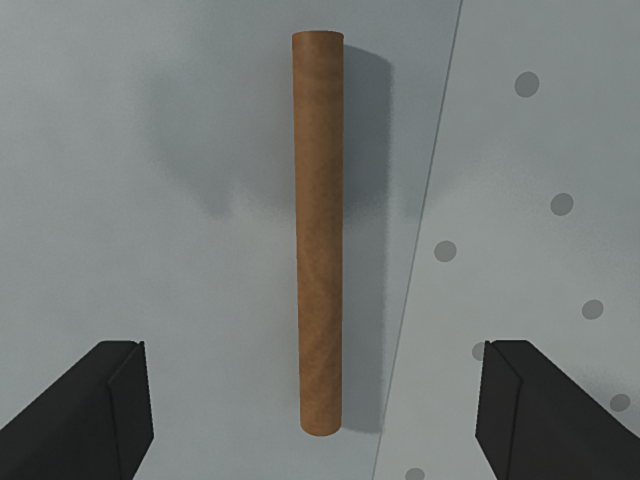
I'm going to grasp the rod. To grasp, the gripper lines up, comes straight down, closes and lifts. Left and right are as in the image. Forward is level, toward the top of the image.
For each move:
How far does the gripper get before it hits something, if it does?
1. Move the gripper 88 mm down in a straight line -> All the way
